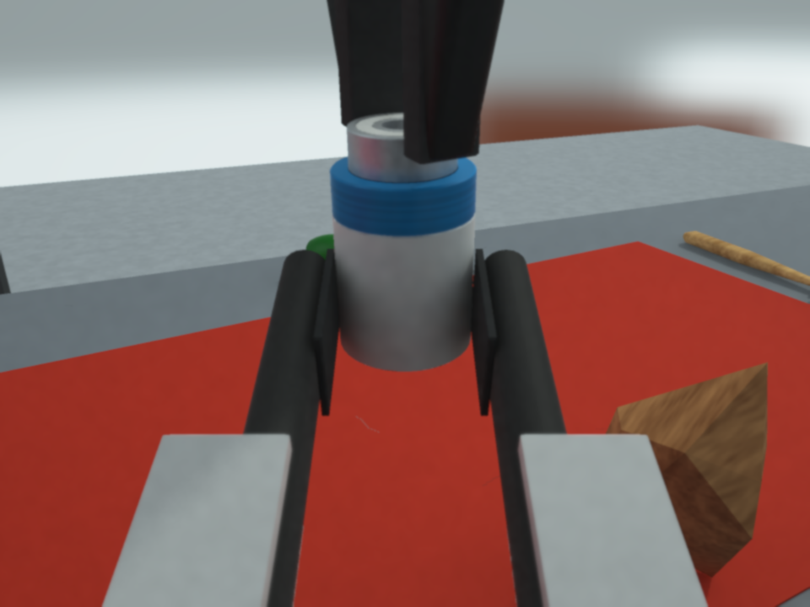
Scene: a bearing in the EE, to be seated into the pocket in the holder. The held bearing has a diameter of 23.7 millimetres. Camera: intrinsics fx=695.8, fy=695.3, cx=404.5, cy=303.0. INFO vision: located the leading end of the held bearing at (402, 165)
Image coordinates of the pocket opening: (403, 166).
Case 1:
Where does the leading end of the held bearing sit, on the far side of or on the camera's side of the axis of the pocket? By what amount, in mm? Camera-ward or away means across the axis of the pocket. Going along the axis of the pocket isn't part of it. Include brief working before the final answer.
Leading end at (402, 165), pocket at (403, 166)
Gap along the axis ≈ 0.2 mm
Pushed straight in, it lands at (402, 166)
Its miss has a component of 0.0 px towards the camera
Scale that way ≈ 1.31 px/mm
Offset = 0.0 / 1.31 = 0.0 mm
So: 0.0 mm
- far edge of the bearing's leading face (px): (402, 151)
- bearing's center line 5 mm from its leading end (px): (402, 142)
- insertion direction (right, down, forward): [0.01, 0.89, 0.46]
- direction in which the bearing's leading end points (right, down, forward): [0.01, 0.89, 0.46]
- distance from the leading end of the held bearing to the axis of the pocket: 0.0 mm
